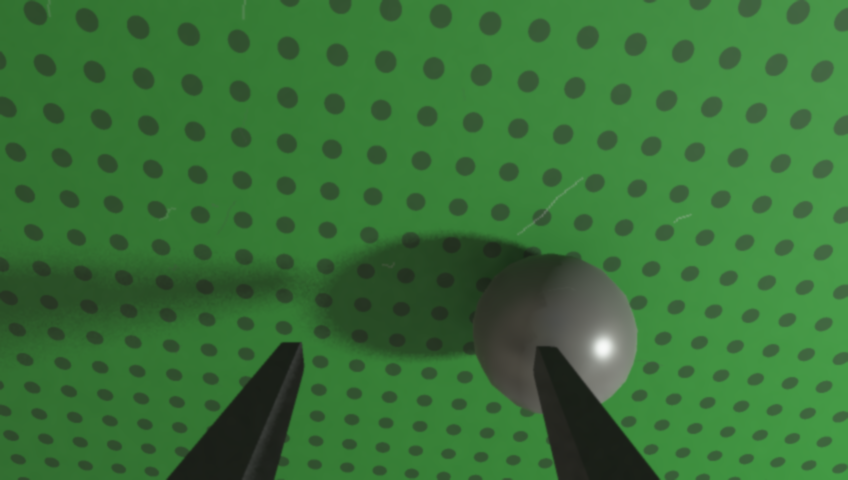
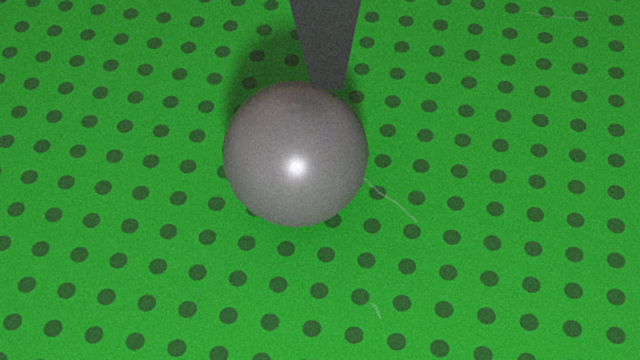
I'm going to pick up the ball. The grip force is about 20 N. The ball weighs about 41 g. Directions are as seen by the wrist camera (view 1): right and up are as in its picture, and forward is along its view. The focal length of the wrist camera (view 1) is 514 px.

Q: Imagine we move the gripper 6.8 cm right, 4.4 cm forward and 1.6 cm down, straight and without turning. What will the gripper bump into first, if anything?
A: The ball
